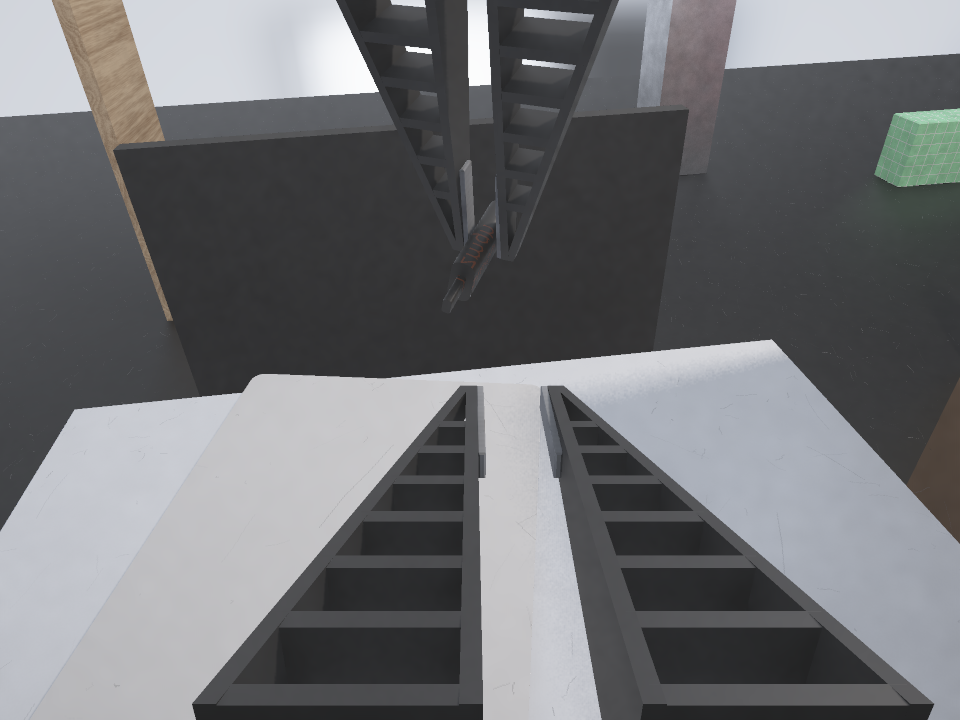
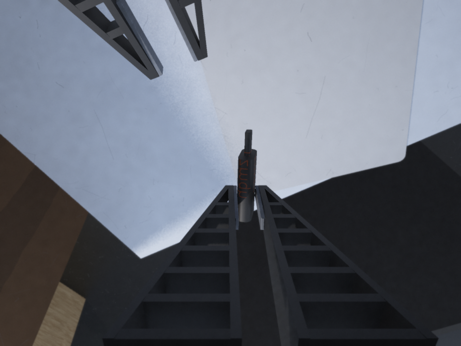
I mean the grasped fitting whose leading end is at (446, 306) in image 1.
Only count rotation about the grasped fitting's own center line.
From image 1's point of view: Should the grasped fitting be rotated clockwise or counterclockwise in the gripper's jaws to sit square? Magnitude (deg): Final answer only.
counterclockwise, 13°
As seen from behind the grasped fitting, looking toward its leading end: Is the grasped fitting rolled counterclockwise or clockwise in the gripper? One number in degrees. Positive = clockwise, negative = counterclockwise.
-13
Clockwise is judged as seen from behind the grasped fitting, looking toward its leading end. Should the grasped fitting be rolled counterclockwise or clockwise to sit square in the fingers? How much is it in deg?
clockwise, 13°
